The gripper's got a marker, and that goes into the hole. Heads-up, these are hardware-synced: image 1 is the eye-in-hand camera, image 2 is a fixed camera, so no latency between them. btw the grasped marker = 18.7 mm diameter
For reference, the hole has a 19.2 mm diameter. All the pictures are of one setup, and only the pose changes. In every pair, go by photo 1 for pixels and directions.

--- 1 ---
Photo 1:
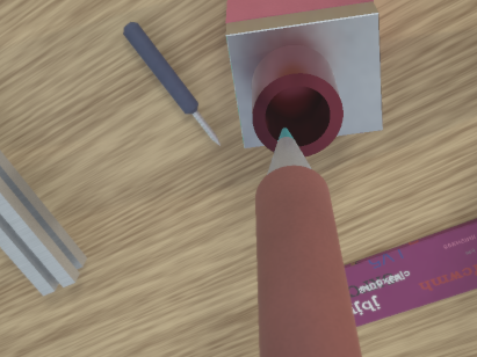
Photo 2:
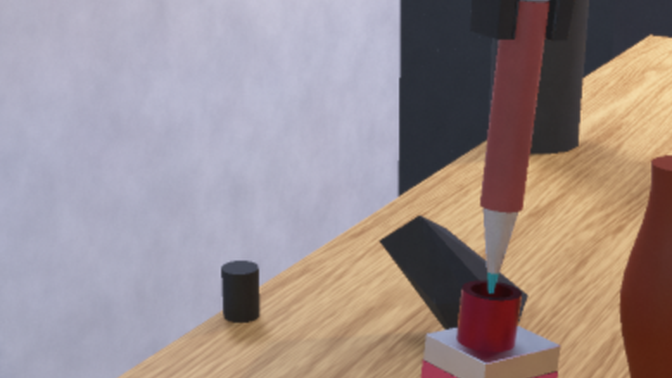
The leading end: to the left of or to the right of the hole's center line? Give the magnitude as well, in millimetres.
left, 4 mm

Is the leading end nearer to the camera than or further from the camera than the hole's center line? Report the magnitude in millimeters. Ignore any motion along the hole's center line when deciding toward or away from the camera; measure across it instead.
further, 3 mm
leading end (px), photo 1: (284, 130)
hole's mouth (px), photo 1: (297, 117)
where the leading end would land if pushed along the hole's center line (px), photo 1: (284, 129)

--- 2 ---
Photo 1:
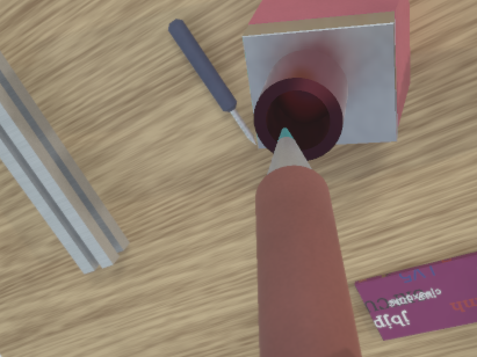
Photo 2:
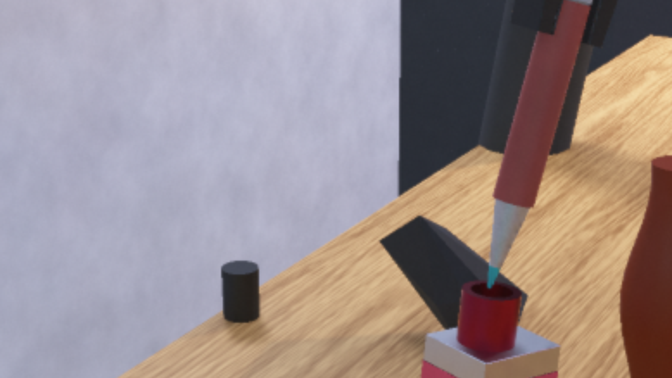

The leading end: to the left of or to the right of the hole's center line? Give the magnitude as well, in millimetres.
left, 3 mm

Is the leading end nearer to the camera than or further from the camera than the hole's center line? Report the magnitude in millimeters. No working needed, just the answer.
further, 3 mm
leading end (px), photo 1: (284, 130)
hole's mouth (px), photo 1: (297, 121)
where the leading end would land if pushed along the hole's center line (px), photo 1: (286, 127)

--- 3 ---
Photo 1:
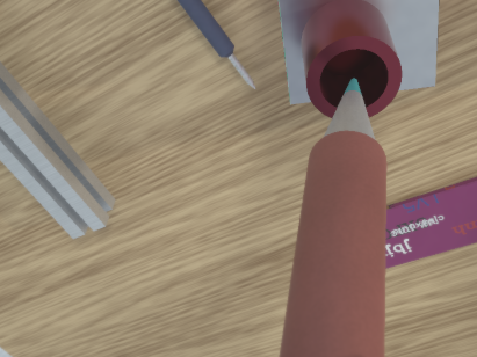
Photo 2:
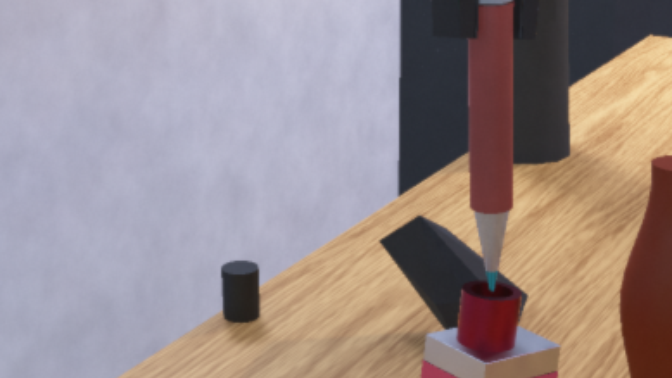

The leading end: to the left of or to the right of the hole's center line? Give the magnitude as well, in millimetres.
0 mm

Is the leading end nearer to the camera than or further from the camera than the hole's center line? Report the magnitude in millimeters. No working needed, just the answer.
0 mm
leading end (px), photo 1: (353, 81)
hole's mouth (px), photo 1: (353, 80)
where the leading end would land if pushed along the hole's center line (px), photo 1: (353, 80)
